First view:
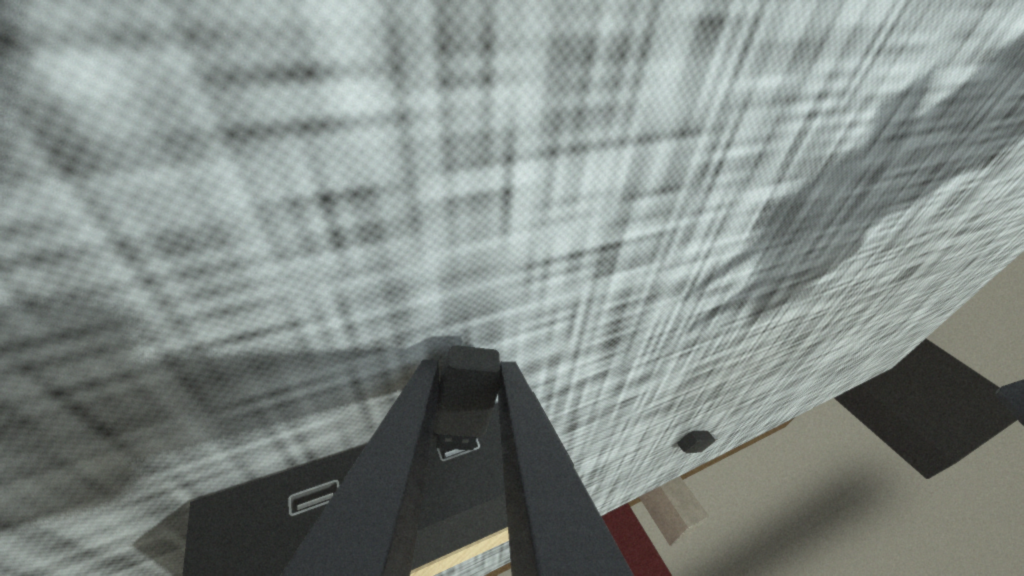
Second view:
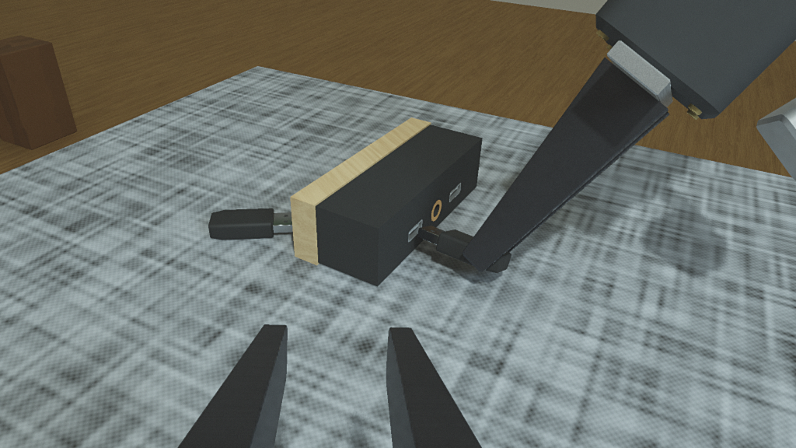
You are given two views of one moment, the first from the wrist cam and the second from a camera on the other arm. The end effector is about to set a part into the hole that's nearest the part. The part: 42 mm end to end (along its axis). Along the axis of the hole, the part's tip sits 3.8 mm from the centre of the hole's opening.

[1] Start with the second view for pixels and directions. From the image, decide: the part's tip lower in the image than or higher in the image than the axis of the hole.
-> higher

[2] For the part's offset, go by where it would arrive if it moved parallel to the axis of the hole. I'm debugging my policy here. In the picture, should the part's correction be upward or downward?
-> Downward

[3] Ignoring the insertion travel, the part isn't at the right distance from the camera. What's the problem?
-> It's too far from the camera.

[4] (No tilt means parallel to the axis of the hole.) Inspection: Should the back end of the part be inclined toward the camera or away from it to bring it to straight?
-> The back end should be inclined 5° away from the camera.

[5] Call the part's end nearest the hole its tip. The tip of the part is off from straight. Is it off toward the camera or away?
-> away

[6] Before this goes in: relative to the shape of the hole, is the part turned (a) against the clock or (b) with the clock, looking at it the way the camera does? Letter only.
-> b

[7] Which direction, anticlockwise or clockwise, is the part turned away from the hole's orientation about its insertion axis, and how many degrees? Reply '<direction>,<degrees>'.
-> clockwise,22
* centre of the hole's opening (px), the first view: (458, 446)
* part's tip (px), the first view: (455, 443)
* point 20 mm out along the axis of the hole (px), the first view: (460, 413)
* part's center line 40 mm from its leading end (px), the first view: (473, 364)
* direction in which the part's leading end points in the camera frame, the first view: [-0.21, 0.76, 0.62]
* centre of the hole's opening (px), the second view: (415, 230)
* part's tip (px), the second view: (423, 230)
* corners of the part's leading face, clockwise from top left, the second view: (418, 227), (431, 225), (428, 234), (416, 236)
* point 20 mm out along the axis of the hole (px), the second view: (453, 243)
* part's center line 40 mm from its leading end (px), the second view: (499, 261)
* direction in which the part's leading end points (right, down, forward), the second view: [-0.81, -0.33, 0.48]
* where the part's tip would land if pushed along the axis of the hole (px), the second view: (416, 228)
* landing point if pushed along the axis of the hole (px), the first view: (454, 449)

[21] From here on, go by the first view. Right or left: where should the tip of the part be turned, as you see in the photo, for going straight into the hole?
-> right
